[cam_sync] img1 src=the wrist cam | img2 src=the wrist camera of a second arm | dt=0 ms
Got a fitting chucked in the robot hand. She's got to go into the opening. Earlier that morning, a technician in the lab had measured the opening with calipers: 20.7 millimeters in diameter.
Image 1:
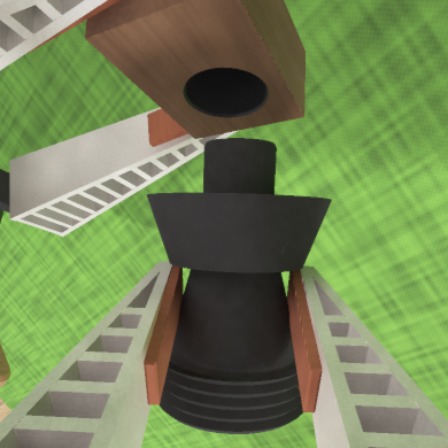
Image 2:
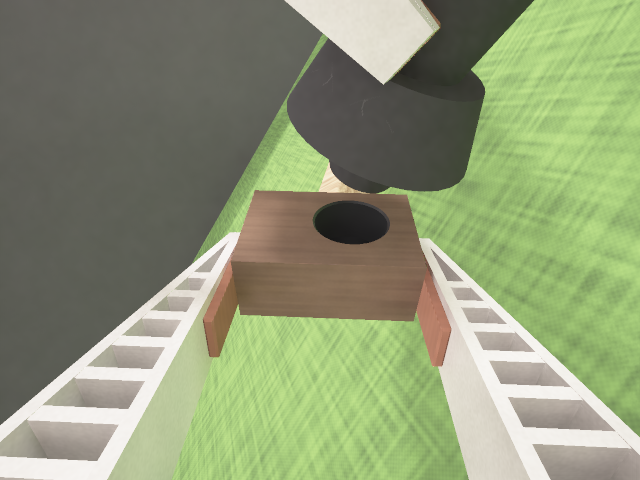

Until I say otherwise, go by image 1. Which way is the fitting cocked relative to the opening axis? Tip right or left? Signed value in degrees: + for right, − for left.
0
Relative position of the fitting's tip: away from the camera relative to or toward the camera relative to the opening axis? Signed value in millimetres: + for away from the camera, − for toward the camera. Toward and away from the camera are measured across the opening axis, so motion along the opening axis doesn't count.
0
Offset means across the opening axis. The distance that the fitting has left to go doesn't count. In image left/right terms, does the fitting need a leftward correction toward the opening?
Yes
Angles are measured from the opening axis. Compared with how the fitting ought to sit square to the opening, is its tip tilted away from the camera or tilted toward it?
Toward it
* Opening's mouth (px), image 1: (225, 94)
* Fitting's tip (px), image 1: (240, 144)
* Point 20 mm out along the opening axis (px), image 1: (222, 169)
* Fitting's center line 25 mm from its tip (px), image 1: (236, 244)
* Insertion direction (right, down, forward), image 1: [0.04, -0.99, 0.14]
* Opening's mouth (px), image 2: (351, 220)
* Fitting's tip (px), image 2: (360, 172)
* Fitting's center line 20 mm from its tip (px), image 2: (390, 103)
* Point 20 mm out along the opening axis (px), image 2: (356, 154)
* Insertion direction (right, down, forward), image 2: [-0.01, 0.78, 0.63]
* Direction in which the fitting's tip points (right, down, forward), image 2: [-0.28, 0.65, 0.70]
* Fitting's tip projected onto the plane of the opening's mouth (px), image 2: (356, 213)
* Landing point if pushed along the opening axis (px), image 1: (242, 95)
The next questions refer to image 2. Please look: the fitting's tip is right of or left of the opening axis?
Right
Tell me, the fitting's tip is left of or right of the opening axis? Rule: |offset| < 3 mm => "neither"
neither
